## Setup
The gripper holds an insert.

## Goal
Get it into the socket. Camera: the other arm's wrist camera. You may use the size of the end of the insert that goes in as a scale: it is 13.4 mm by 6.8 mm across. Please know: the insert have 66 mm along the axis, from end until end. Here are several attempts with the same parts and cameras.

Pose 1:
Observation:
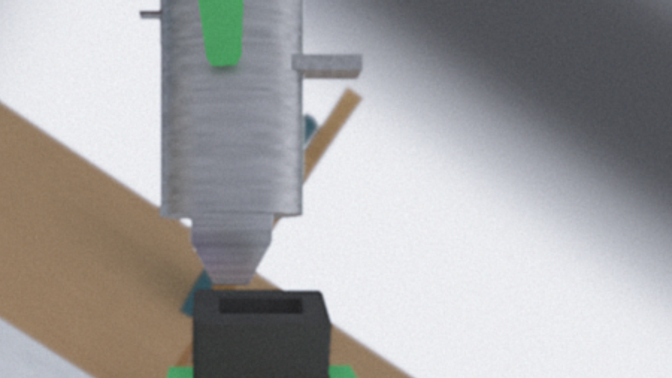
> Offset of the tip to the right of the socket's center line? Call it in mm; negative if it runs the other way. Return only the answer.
-4.8
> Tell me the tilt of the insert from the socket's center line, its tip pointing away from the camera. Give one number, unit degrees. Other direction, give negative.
-24.8
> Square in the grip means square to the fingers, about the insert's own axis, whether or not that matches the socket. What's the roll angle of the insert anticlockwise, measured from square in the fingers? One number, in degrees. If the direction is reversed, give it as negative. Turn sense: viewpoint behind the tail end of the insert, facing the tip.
0.1
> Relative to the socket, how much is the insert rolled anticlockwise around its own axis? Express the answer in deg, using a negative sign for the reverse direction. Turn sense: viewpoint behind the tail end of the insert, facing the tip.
0.0
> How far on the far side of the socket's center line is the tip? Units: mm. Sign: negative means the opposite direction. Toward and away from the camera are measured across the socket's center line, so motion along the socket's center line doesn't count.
-2.1
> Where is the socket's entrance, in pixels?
[260, 304]

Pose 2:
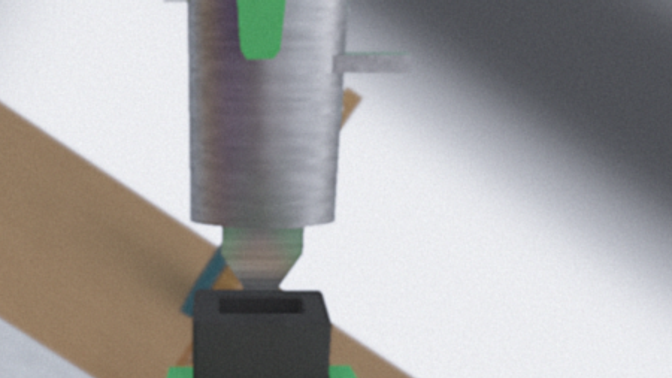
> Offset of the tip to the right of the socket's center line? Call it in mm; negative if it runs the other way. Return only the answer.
0.0
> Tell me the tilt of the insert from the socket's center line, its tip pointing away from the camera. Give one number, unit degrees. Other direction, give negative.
0.0
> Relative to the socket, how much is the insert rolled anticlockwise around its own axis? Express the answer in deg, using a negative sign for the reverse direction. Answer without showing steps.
0.0
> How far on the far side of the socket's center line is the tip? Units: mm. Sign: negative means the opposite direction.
0.0
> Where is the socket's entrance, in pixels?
[260, 304]

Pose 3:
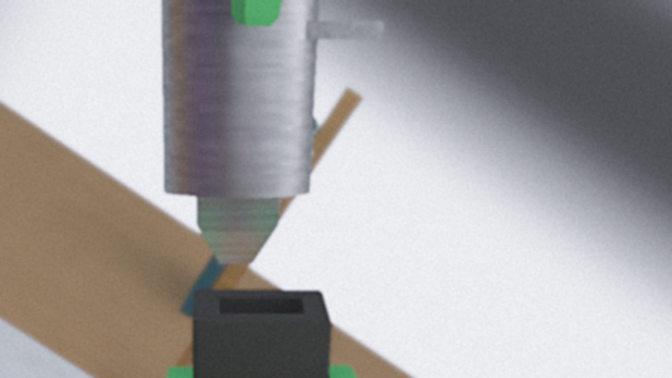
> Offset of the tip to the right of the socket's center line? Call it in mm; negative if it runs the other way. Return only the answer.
-4.2
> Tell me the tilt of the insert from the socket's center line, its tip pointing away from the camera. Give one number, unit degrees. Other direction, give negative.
-3.5
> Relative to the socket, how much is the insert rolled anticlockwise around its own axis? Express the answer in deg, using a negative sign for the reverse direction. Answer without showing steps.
2.2
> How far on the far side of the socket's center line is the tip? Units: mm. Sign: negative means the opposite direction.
-0.2
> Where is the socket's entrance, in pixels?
[260, 304]

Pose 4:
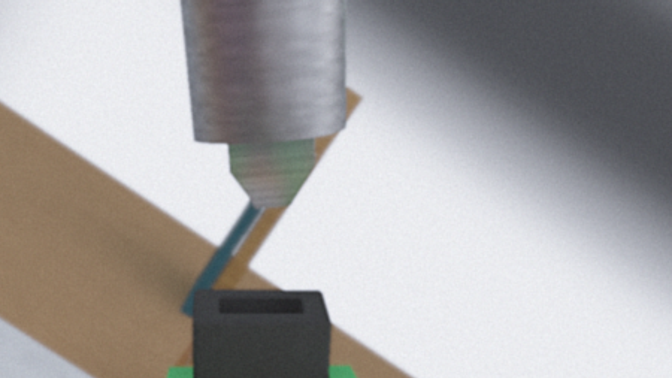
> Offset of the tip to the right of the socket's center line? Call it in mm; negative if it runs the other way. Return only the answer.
1.7
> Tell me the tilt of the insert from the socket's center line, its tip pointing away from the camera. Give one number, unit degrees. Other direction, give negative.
4.8
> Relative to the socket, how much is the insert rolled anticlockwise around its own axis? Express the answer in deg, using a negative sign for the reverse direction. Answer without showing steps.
0.0
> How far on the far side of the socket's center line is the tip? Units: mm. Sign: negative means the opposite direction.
-0.3
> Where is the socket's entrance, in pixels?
[260, 304]

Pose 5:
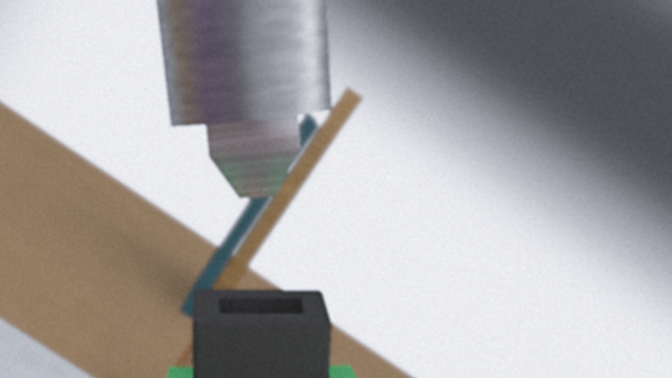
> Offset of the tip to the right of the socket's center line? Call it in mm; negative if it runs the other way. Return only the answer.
-0.8
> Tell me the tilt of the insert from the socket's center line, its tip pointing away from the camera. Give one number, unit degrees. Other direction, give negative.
-4.3
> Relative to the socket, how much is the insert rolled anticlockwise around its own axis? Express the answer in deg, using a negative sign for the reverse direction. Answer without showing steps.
0.1
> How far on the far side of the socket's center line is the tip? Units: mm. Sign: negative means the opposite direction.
-9.0
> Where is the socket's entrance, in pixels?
[260, 304]

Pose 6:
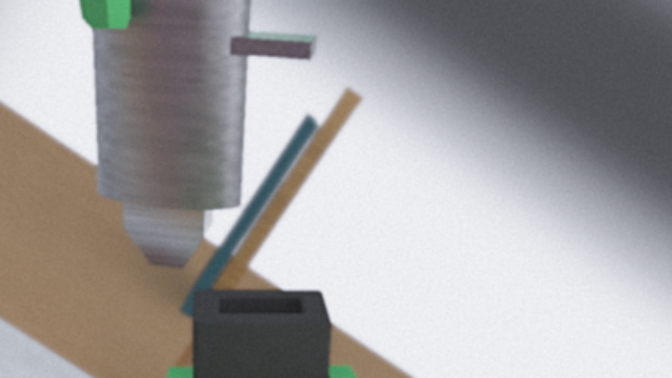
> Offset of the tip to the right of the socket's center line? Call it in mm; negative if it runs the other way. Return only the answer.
-15.3
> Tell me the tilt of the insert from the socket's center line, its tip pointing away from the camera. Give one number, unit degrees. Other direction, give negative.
5.3
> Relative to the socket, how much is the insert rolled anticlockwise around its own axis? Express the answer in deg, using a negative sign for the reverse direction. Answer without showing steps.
-12.2
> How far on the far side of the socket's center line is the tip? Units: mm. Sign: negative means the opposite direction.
0.6
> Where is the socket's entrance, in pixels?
[260, 304]
